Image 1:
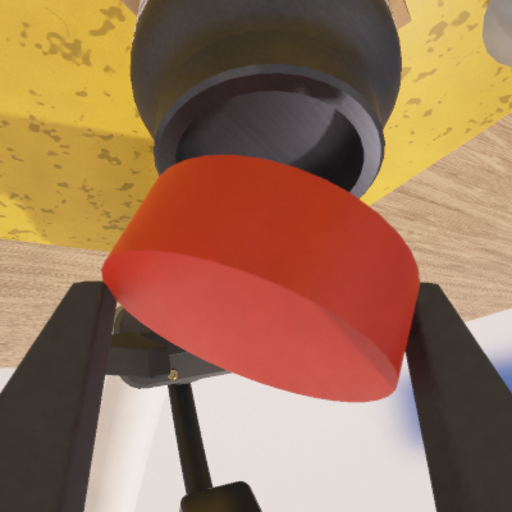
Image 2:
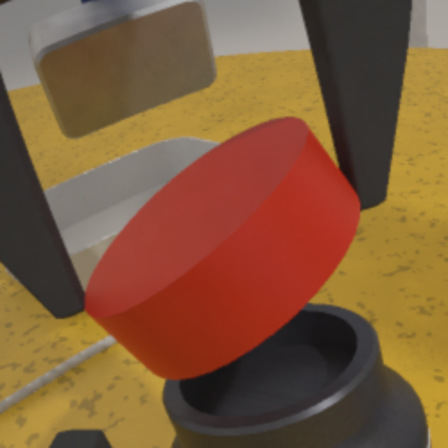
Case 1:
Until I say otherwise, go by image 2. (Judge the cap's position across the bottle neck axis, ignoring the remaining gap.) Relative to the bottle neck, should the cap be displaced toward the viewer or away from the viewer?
Away from the viewer
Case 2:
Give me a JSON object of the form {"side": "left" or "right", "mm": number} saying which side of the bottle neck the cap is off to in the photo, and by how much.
{"side": "right", "mm": 1}
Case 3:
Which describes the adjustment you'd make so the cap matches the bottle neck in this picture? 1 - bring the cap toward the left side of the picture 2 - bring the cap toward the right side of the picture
1
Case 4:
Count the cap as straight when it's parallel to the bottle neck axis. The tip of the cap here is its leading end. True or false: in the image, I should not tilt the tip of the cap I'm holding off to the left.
False
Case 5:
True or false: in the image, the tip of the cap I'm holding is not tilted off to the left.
True
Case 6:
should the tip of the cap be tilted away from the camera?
no
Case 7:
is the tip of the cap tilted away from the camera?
yes
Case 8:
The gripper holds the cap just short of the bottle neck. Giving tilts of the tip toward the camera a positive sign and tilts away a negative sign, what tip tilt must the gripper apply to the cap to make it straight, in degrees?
+4°
